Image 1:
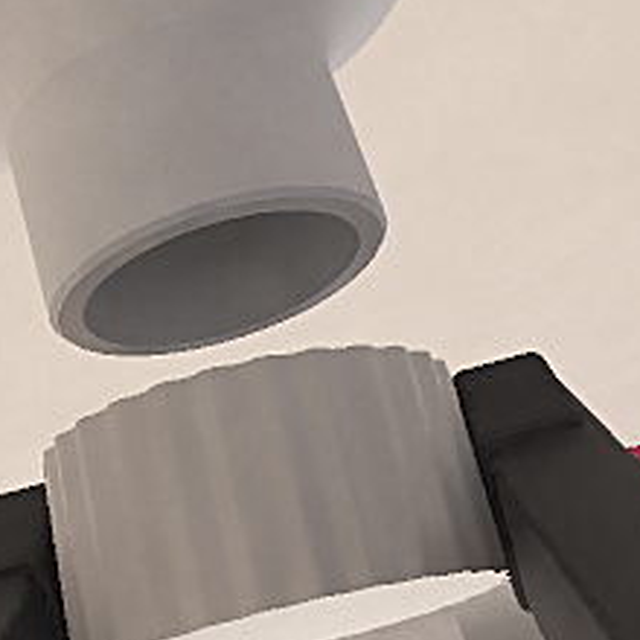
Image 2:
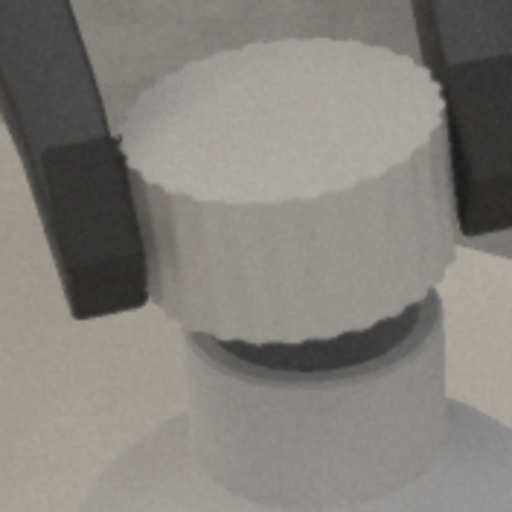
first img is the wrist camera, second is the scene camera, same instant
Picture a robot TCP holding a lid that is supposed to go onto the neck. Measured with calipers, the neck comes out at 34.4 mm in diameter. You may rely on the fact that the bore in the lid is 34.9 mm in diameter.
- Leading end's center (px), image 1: (249, 424)
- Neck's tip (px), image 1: (223, 284)
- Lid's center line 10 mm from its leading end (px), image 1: (272, 524)
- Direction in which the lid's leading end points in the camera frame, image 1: [-0.22, -0.90, 0.38]
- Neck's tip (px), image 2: (312, 310)
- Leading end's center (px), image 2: (299, 252)
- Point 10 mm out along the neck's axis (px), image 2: (309, 245)
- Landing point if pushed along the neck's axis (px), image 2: (303, 336)
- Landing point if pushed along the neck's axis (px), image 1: (213, 309)

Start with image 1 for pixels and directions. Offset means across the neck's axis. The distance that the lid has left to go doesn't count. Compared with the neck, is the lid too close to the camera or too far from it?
Too far

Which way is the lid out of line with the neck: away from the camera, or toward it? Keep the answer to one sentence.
It is out of line away from the camera.

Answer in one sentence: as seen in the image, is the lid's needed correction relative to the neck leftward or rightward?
Its needed correction is rightward.

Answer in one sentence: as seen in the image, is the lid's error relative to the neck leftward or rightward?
Its error is leftward.

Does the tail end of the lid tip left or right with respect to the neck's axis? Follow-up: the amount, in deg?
4° left

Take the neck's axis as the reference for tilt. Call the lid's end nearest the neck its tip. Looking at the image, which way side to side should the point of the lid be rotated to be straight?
Left

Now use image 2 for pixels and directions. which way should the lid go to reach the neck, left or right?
right
